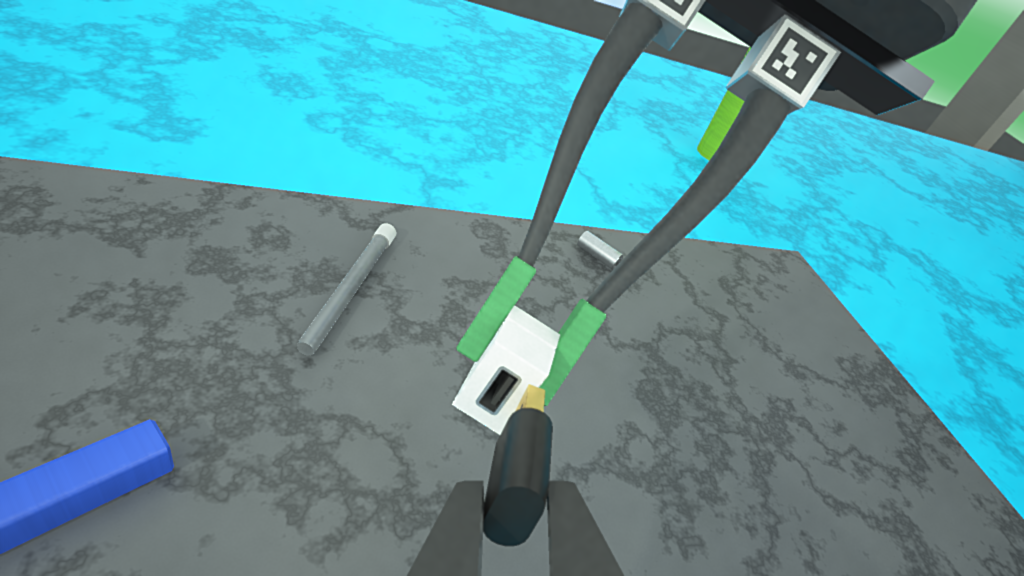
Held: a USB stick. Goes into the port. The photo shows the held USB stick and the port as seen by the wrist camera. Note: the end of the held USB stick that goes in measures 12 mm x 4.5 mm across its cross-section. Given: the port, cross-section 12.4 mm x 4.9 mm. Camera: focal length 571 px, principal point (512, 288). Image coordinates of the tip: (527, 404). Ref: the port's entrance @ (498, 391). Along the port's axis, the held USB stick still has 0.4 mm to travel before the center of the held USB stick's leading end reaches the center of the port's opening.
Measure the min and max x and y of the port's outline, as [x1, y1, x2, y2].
[478, 368, 519, 413]

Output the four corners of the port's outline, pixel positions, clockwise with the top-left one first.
(502, 368), (519, 379), (494, 413), (478, 402)

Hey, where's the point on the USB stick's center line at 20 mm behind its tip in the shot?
(520, 460)

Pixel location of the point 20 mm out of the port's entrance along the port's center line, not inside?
(477, 440)

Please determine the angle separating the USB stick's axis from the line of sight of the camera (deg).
37°

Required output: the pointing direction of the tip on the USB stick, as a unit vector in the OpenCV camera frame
[0.11, -0.42, 0.90]

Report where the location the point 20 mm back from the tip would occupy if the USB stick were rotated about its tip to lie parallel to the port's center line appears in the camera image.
(511, 455)

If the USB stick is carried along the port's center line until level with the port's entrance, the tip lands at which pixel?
(528, 403)

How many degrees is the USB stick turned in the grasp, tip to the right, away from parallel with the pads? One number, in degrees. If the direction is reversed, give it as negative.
6

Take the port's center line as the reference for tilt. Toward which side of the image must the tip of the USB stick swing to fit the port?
Right

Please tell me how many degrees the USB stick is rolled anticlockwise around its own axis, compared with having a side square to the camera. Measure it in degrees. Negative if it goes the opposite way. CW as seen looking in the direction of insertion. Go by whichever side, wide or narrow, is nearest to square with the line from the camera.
-16

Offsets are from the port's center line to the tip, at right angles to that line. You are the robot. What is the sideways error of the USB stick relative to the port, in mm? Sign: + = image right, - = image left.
+8.1 mm

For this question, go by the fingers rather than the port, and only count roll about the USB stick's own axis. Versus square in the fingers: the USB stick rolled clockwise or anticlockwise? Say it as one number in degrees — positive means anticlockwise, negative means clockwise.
-22

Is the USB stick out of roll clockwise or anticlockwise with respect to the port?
Anticlockwise

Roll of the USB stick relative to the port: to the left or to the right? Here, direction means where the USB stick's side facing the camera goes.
Left

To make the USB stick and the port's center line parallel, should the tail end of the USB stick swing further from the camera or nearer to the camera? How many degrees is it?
Nearer, 1°

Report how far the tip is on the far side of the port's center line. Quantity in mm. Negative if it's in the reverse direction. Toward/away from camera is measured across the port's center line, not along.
0.3

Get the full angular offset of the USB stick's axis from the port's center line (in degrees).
7°
